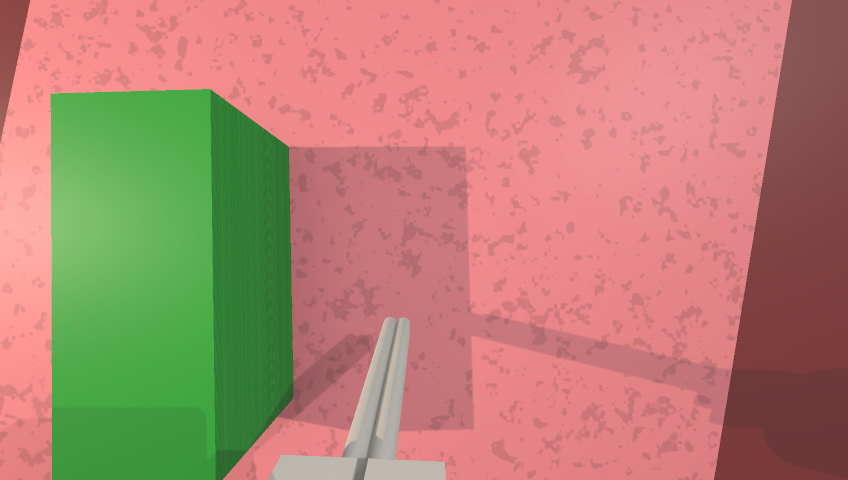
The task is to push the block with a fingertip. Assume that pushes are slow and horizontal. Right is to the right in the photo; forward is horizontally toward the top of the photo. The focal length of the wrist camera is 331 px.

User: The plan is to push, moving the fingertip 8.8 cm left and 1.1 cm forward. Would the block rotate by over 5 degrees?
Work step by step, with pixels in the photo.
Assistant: The push goes from (397, 327) to (202, 302).
In the photo, it goes mostly left.
The center of mass is at (198, 278). Projected to the push's height, it's at (208, 277).
The push's line passes below the center of mass.
Pushing left, below the center of mass, turns it clockwise.
Answer: Yes

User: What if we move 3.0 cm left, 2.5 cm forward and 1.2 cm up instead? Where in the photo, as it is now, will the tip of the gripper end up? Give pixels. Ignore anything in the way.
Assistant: (322, 273)
